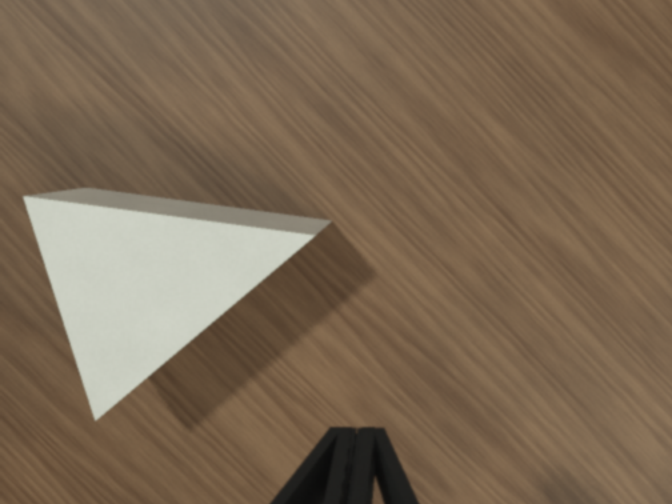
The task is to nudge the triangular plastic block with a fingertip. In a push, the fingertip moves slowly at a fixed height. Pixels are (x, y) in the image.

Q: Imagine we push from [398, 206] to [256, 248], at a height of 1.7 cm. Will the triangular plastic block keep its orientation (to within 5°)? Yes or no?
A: Yes

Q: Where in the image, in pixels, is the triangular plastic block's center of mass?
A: [168, 272]

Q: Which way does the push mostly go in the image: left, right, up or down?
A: left
